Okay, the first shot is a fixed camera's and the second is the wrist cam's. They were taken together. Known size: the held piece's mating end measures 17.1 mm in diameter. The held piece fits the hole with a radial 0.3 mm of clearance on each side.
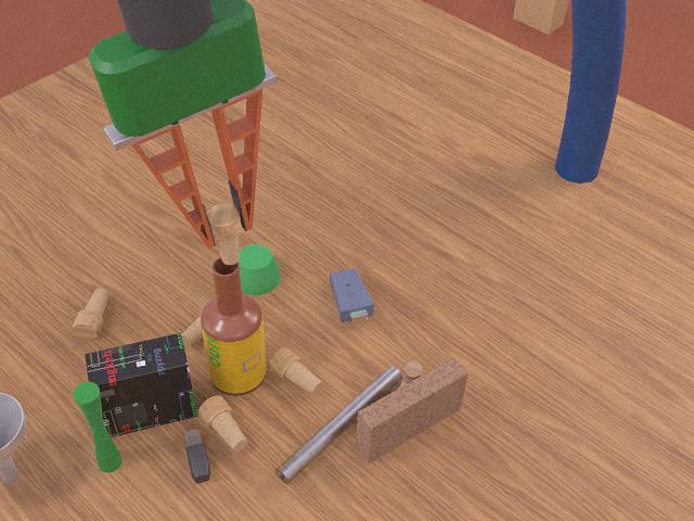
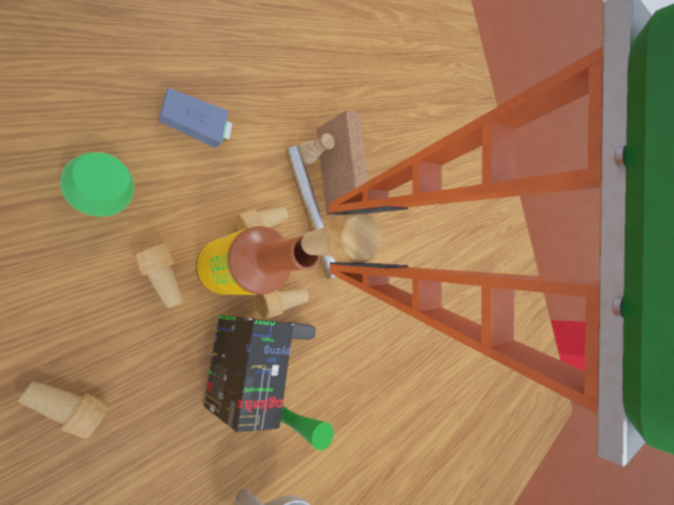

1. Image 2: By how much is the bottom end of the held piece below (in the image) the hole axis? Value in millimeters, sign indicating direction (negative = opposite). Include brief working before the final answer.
Tip at (311,243), hole at (306,252)
Gap along the axis ≈ 5.6 mm
Pushed straight in, it lands at (306,244)
Its miss has a component of 8.0 px up in the image
Scale that way ≈ 1.69 px/mm
Offset = 8.0 / 1.69 = 4.7 mm
So: -4.7

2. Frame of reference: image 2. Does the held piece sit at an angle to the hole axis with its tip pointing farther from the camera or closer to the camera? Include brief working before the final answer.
If it were straight, the held piece would be seen about 34° from end-on
It's seen about 32° from end-on
Its rear end leans 34 - 32 = 2° closer to the camera, so its tip points farther from the camera
So: Farther

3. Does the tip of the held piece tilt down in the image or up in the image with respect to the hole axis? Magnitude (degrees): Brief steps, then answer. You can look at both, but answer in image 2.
Tip at (311,243)
30 mm back along its center line: (342,239)
If it were straight, that would be at (343,236)
The difference has a component of 2.7 px down in the image
At about 1.95 px/mm, that's 2.7 / 1.95 = 1.4 mm
Its rear end leans asin(1.4 / 30) = 3° that way, so its tip points up in the image
So: 3° up

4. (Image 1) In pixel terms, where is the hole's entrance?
(225,265)

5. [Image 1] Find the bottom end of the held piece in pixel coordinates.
(230,258)

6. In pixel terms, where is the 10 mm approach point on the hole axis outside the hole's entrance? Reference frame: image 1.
(224,256)

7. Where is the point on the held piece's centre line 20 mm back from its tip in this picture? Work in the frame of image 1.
(227,240)

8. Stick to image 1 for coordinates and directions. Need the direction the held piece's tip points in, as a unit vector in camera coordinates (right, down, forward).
[0.03, 0.68, 0.73]

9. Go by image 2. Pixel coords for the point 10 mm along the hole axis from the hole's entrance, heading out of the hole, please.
(316,250)

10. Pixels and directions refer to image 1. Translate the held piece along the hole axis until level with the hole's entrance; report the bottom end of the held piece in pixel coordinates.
(231,263)
